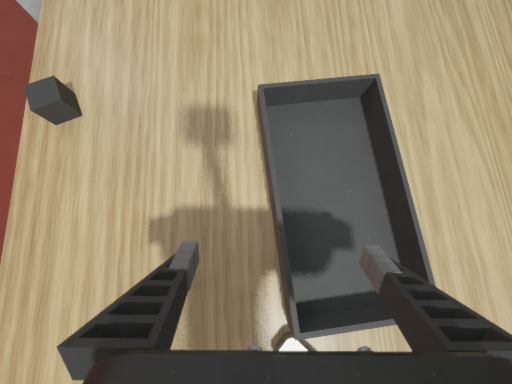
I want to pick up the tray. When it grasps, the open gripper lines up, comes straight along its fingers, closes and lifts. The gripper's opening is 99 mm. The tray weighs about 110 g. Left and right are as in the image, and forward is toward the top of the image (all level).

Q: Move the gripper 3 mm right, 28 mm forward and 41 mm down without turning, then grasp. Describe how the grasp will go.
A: It's held firmly, and lifts cleanly.
